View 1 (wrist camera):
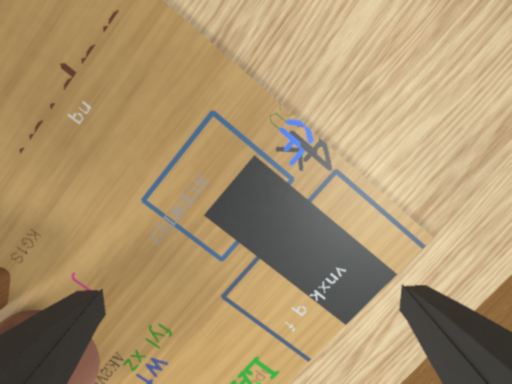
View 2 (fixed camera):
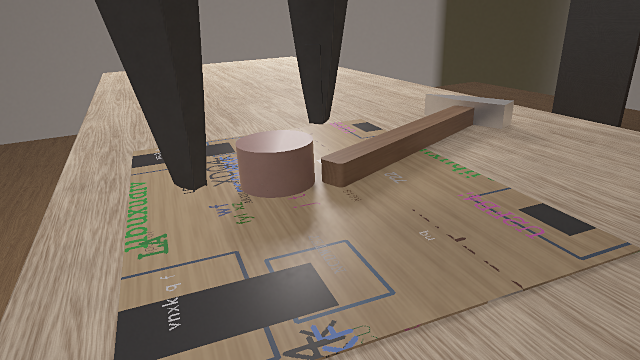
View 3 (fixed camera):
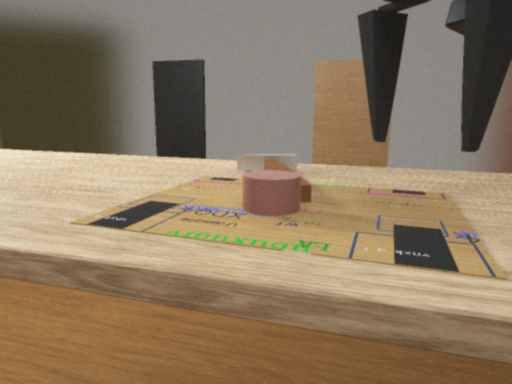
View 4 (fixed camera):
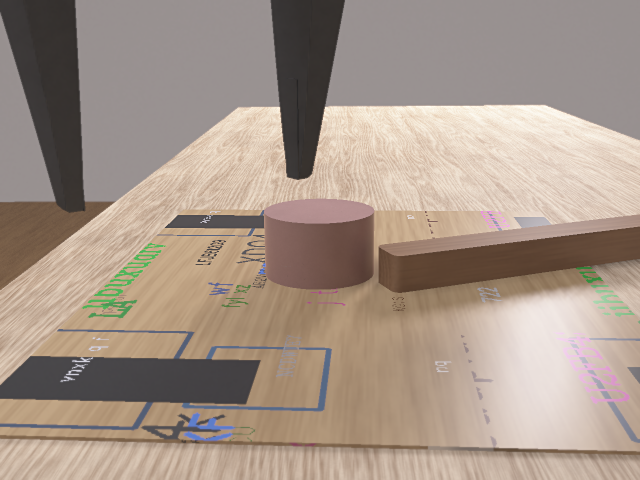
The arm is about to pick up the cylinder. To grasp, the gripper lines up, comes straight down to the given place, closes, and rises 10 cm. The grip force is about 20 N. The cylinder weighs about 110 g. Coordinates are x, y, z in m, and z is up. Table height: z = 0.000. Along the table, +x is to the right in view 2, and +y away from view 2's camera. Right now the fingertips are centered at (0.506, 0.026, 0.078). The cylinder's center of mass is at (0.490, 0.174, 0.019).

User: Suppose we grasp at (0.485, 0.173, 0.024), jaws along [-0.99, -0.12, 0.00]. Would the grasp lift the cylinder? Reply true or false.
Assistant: true
